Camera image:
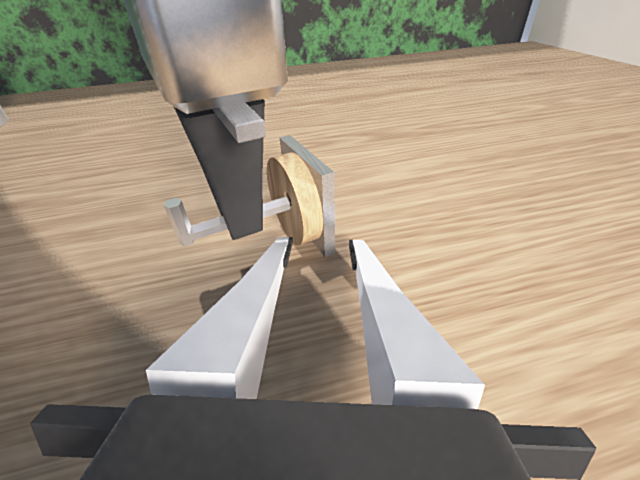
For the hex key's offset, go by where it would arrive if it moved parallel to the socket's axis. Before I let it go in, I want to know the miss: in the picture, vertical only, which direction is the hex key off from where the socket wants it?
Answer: Down
